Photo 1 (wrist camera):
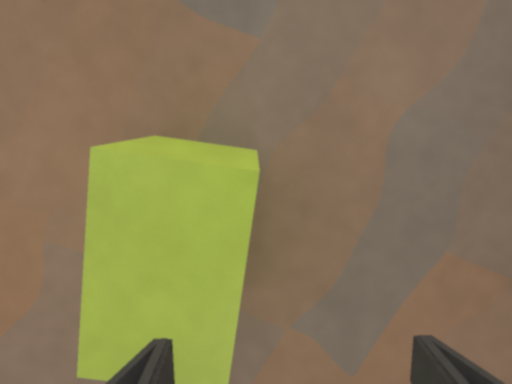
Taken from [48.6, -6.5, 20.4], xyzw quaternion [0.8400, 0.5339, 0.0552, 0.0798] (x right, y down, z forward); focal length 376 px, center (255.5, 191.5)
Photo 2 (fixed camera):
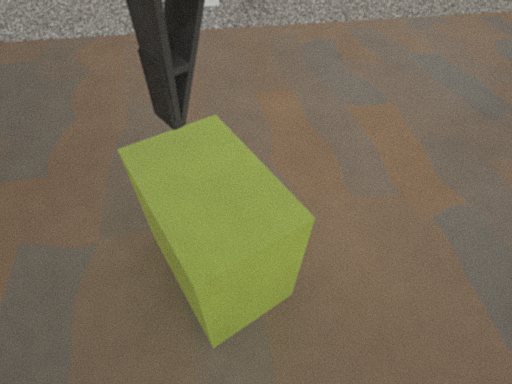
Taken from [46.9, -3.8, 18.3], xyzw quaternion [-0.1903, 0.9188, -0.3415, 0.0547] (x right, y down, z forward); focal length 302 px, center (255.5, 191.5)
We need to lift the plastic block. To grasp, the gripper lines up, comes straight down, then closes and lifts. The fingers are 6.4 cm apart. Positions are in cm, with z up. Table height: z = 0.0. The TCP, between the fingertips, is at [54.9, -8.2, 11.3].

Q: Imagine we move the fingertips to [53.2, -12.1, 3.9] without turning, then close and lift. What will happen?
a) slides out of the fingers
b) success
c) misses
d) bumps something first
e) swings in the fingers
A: b
